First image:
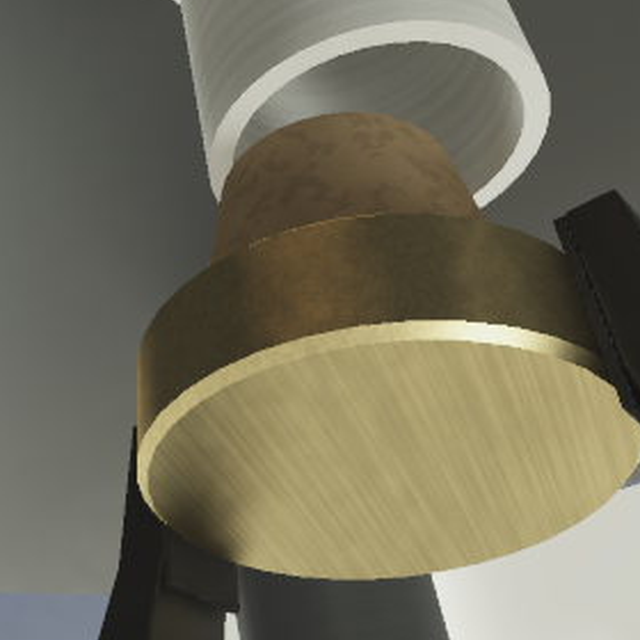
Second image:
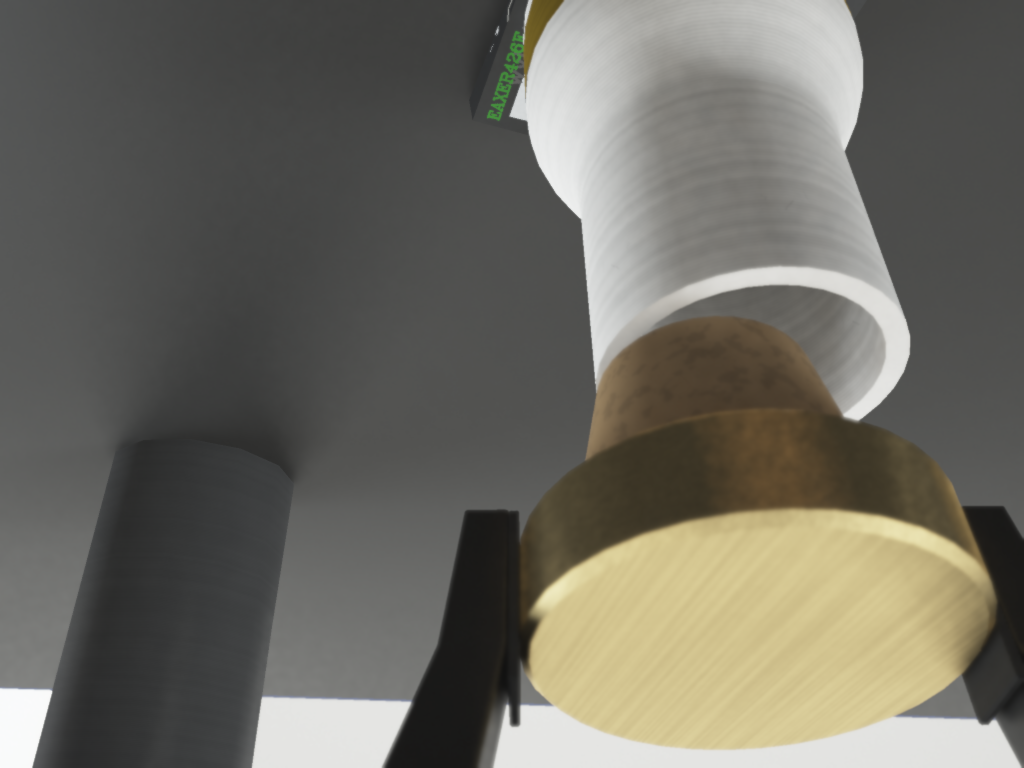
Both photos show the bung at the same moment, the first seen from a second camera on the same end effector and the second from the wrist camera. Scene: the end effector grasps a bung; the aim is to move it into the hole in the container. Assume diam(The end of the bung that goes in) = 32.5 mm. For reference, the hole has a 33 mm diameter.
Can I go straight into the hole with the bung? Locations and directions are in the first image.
Not yet. Swing the bung's rear end 3 degrees right and 5 degrees away from the camera, pivoting on its leading end. Shift the bung 5.8 mm right and 2.3 mm towards the camera. Then slide it straight in.
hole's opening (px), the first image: (376, 150)
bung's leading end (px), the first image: (336, 197)
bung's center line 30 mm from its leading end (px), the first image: (377, 430)
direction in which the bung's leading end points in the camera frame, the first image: [0.00, -0.72, 0.70]
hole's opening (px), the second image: (749, 376)
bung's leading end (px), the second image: (703, 395)
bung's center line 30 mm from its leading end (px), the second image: (743, 611)
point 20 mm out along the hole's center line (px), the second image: (779, 515)
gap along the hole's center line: 3.2 mm
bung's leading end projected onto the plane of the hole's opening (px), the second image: (699, 375)
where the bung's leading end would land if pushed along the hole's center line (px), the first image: (330, 176)

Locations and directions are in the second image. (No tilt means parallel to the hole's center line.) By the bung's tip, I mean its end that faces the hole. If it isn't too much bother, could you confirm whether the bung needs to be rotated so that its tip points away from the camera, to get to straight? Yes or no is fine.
No

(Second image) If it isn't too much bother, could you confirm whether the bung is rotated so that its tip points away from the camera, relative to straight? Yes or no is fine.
Yes

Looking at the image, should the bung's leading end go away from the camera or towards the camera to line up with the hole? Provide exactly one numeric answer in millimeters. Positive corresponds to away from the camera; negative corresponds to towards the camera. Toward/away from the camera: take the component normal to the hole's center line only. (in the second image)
2.0

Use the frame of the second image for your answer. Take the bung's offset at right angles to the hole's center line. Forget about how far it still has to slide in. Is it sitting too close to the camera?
Yes
